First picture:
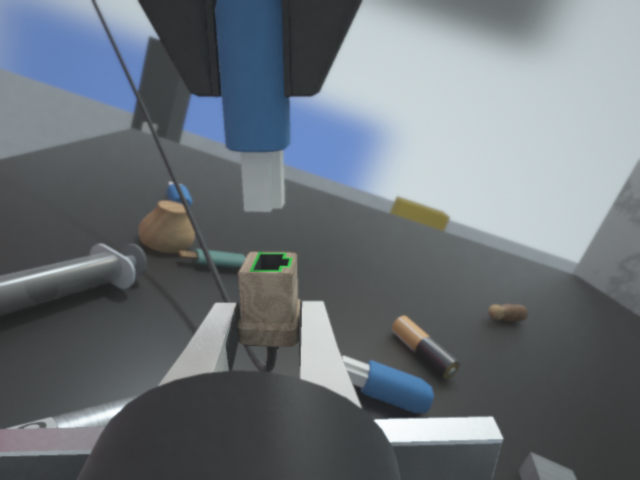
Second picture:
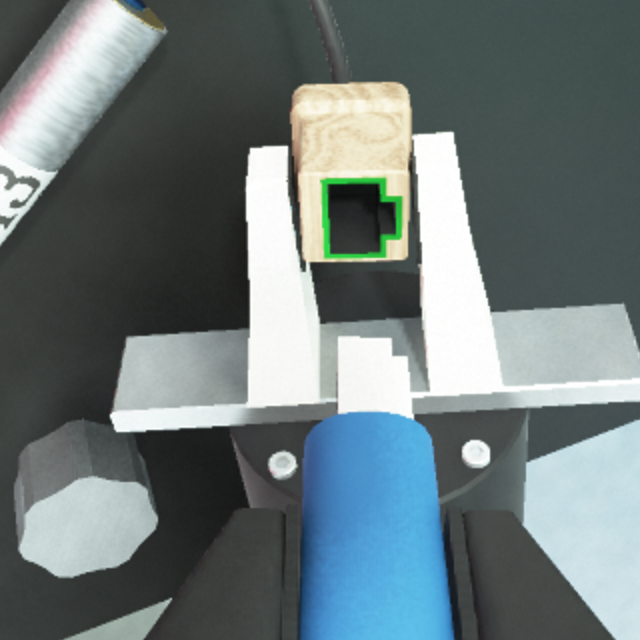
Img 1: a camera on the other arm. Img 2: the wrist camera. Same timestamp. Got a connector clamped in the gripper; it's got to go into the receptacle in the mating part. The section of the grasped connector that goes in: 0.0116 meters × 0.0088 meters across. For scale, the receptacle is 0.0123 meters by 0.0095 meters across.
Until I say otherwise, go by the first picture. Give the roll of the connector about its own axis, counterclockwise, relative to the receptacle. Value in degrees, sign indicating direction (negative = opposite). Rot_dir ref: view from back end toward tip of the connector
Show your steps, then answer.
Across its tip, its midline runs from (245, 205) to (279, 206)
Matched to the receptacle, that would run from (245, 205) to (279, 205)
So it's rolled about 2° clockwise
=> -2
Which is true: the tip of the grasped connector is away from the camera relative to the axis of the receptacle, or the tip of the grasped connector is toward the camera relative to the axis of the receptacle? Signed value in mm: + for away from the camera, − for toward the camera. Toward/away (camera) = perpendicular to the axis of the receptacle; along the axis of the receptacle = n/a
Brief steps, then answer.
The first picture: tip at (262, 205), receptacle at (269, 262)
The second picture: tip at (363, 369), receptacle at (354, 219)
Let g be the gap along the axis, d the offset away from the first picture's camera, and s the offset to the right in the first picture
s ≈ -1.1 mm
In the first picture it looks 14.7 mm out along the axis: 0.92 g + 0.39 d = 14.7
In the second picture it looks 19.4 mm out along the axis: 0.59 g - 0.79 d - 0.13 s = 19.4
Solving: g = 20.0 mm, d = -9.5 mm
=> -9.5
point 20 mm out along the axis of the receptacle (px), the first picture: (266, 196)
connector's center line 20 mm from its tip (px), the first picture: (258, 126)
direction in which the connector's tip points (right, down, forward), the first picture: [0.00, 0.94, 0.35]
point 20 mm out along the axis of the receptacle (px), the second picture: (358, 315)
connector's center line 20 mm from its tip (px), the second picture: (368, 498)
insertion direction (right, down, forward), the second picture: [0.01, -0.55, 0.84]
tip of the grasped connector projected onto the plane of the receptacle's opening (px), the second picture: (359, 270)
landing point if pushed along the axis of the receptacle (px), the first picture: (265, 275)
